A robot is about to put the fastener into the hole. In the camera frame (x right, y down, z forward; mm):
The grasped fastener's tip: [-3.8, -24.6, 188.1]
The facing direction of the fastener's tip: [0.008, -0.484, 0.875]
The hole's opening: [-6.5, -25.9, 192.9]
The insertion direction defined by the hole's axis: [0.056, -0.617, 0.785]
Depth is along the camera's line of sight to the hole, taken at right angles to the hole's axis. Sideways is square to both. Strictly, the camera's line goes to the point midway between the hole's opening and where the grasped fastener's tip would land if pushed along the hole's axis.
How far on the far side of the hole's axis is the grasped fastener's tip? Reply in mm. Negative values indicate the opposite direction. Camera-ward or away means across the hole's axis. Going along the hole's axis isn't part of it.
-2.3

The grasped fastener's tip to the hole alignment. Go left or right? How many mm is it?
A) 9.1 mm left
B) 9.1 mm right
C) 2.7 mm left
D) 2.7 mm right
C

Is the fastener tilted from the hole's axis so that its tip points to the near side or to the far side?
Far side

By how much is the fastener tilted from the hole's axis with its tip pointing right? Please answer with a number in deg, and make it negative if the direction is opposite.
-1
